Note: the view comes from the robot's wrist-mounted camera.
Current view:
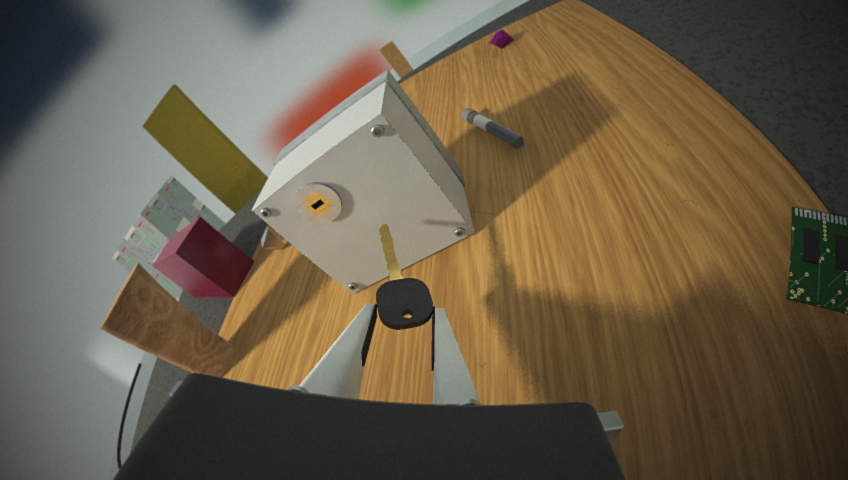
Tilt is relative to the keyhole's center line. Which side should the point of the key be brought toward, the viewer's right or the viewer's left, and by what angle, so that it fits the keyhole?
The viewer's right, 11°
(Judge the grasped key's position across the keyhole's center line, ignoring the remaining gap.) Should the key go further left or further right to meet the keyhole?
left
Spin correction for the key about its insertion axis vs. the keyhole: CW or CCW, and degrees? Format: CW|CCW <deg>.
CCW 35
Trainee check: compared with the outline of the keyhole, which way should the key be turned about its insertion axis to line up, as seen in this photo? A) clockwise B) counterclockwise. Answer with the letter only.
B
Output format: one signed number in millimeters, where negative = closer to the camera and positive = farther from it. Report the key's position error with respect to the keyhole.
3.2
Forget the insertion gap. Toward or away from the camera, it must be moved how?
Toward the camera
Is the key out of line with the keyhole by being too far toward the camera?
No
